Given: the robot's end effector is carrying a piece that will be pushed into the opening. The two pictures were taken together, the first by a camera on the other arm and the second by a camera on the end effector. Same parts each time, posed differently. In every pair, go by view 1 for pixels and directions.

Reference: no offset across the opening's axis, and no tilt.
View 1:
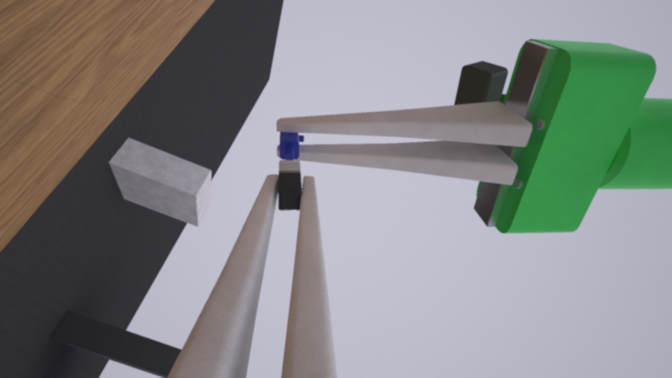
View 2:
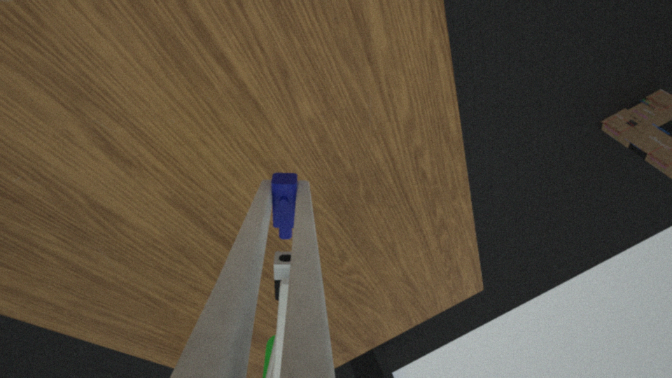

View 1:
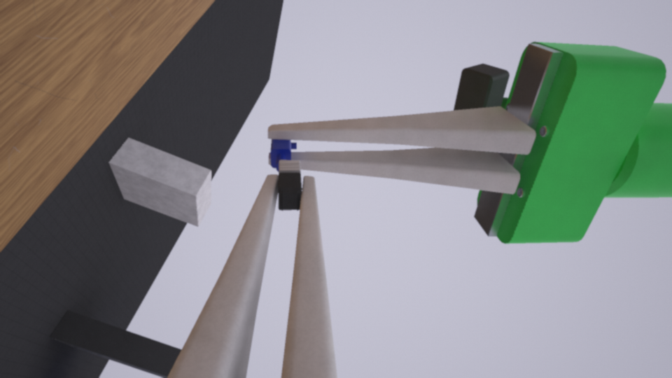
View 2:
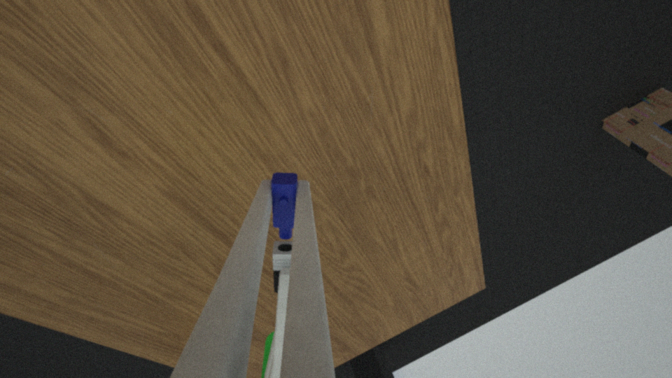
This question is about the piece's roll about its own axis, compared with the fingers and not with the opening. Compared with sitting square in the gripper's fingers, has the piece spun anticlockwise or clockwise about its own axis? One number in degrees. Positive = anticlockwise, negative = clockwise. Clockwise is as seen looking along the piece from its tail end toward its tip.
-1
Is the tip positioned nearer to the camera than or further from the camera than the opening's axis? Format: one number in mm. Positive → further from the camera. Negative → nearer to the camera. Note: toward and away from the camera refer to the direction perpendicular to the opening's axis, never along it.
-0.1
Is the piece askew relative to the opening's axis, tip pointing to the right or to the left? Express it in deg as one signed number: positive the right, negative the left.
0
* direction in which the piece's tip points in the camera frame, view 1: [0.11, 0.52, -0.84]
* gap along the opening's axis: 3.0 mm

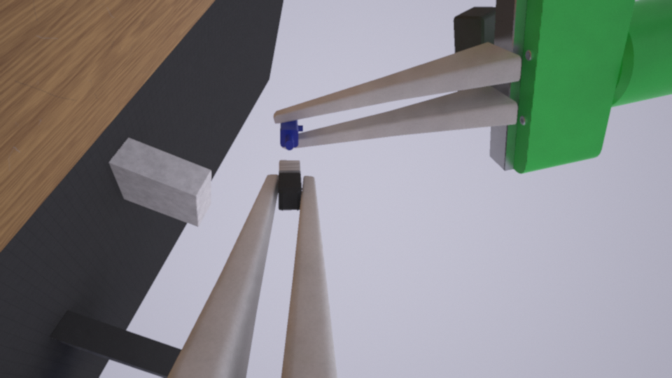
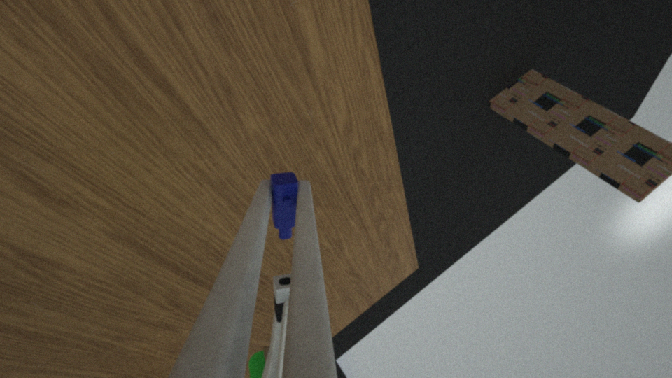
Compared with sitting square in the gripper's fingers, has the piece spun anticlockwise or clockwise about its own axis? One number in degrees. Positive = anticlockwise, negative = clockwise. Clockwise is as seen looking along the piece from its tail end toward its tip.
14
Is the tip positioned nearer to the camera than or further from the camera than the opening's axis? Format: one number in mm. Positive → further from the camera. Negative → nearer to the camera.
0.4
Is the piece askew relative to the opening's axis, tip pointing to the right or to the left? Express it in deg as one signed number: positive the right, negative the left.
0
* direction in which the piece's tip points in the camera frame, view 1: [0.11, 0.52, -0.84]
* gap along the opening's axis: 26.6 mm

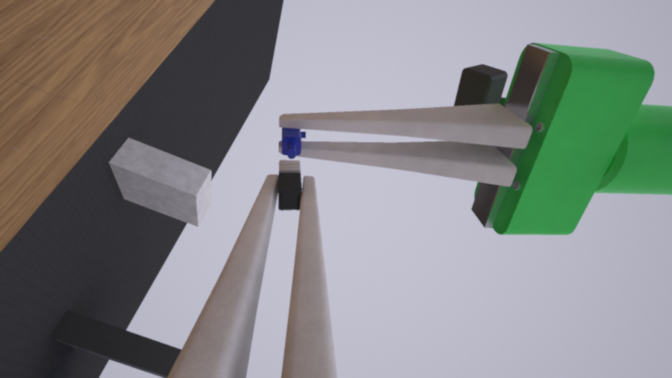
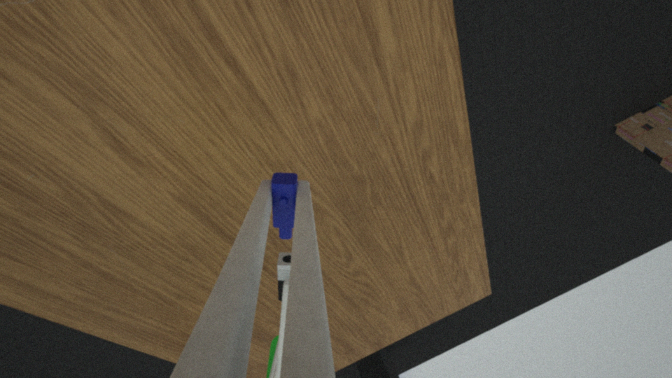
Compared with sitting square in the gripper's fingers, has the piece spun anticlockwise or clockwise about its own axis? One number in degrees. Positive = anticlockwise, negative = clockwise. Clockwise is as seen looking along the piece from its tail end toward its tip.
-2
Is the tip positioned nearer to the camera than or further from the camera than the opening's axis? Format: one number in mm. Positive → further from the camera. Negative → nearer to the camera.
-1.5
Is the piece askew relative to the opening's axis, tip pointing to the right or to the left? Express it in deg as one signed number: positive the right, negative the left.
0
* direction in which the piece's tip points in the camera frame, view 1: [0.11, 0.52, -0.84]
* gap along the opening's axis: 13.6 mm

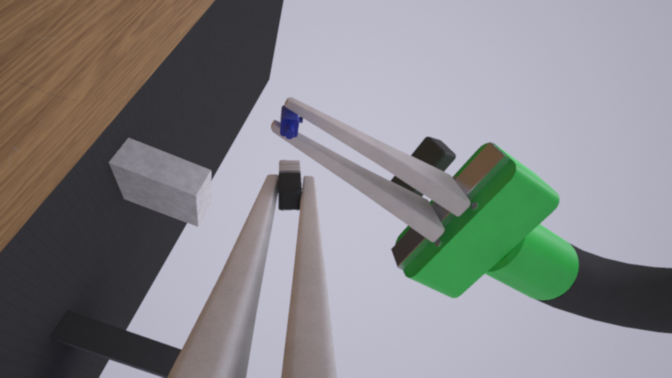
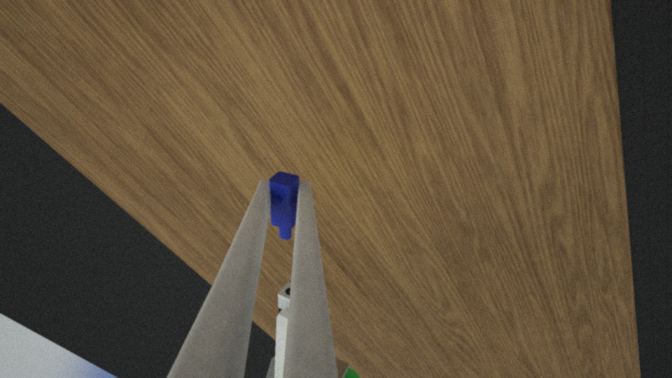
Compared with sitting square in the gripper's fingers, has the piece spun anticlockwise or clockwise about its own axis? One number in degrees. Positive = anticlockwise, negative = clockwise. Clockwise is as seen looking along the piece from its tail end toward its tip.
-24
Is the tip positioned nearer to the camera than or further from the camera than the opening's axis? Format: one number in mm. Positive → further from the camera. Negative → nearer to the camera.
-3.1
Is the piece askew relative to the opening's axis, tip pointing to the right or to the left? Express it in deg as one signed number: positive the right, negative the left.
0
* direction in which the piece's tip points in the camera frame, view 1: [0.11, 0.52, -0.84]
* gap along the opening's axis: 32.2 mm
